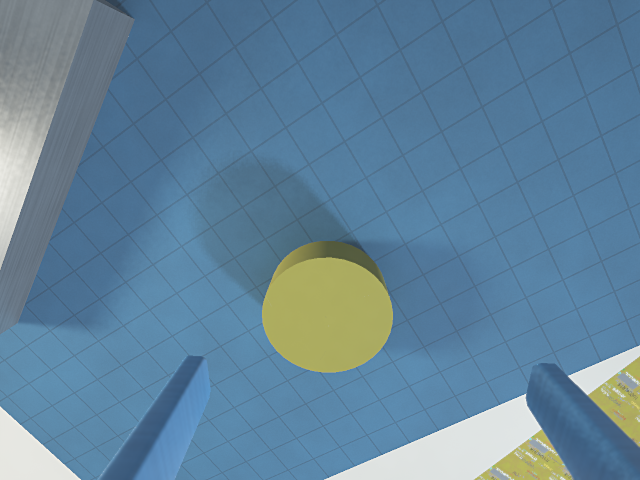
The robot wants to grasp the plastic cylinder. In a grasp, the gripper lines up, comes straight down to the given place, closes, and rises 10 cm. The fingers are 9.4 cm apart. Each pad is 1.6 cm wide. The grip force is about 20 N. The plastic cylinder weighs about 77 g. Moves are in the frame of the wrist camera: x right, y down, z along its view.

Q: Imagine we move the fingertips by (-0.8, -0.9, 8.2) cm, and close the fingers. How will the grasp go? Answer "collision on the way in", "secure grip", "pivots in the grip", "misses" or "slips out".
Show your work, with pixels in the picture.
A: Open fingertips: (242, 299) and (421, 302)
Their height above the table: 1.6 cm
Way in: clear.
The fingers overlap it by 0.9 cm from their tips.
Width at the pads: 6.5 cm
Once gripped, the pads press on it head-on.
Weight: about 77 g
Center of mass: (327, 306), 0.5 cm horizontally from the middle of where it's gripped
The pads can hold that.
Answer: secure grip
